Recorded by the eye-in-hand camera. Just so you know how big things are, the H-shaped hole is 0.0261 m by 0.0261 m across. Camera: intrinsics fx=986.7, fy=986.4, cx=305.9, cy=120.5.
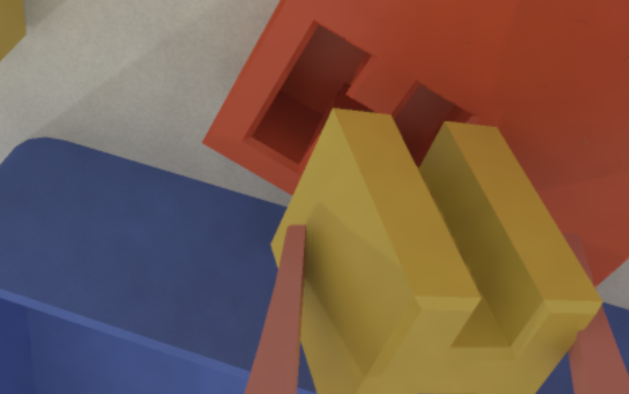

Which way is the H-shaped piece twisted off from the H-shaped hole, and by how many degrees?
Counterclockwise, 5°

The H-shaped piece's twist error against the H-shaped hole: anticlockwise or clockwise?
The twist error is anticlockwise.

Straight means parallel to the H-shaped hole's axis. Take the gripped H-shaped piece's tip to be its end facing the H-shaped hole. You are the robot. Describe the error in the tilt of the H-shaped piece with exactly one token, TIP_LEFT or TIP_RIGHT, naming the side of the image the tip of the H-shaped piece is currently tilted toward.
TIP_LEFT

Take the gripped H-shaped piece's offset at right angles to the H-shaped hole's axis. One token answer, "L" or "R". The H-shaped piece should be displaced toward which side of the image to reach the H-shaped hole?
L

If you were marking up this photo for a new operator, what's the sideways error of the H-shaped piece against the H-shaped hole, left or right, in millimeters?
Right, 6.4 mm

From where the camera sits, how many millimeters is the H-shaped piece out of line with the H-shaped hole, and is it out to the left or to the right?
6.4 mm, to the right

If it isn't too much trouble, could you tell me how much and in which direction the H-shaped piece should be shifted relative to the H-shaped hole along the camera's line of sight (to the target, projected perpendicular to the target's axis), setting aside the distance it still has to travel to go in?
1.9 mm away from the camera

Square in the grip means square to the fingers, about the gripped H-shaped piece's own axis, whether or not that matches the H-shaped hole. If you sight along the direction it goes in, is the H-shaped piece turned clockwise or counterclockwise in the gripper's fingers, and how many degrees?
Clockwise, 21 degrees
